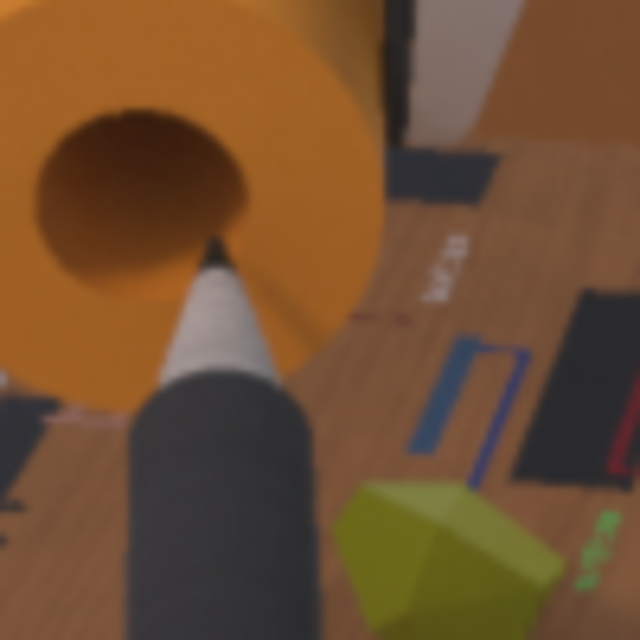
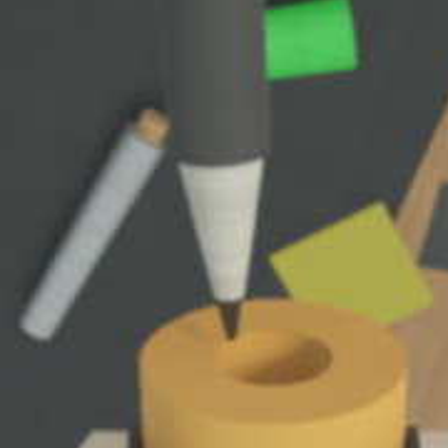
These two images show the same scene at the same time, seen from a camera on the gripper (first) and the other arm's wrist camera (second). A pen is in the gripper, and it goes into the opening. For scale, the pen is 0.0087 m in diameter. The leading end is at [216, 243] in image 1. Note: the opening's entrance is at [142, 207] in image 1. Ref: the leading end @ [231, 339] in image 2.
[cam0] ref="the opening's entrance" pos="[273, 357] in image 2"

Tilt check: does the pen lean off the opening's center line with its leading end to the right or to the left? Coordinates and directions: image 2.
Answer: right
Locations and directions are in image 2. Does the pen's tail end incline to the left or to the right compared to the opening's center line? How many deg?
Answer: 2° left
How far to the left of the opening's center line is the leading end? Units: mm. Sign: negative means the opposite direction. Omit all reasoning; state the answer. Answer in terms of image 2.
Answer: +3.8
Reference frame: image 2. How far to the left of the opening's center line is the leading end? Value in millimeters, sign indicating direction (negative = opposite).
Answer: +3.8
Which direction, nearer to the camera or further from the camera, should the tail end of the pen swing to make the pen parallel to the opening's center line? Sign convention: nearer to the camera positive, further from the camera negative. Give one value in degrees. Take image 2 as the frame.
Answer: +2
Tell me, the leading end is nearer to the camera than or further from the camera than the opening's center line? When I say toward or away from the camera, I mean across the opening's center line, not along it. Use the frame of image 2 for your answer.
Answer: further
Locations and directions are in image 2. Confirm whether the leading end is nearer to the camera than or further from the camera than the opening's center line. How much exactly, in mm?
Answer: 1.2 mm further
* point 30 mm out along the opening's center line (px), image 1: [114, 542]
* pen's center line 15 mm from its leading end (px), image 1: [220, 411]
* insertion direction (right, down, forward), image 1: [0.01, -0.65, 0.76]
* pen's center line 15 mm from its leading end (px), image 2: [222, 183]
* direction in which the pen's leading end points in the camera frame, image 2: [0.04, 0.90, 0.43]
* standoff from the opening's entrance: 1.2 mm
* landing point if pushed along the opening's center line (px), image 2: [232, 351]
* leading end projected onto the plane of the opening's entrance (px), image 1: [216, 231]
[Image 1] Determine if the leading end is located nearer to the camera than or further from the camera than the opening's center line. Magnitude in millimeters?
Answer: 1.0 mm further
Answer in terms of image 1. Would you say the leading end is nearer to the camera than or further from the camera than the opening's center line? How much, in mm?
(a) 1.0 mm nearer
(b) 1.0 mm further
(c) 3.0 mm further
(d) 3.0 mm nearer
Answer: b
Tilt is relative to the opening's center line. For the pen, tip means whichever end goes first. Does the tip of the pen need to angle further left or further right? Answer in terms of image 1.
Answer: Further right
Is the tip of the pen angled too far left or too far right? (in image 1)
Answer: Too far left
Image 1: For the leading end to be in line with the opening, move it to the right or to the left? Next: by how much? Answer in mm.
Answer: 3.8 mm left
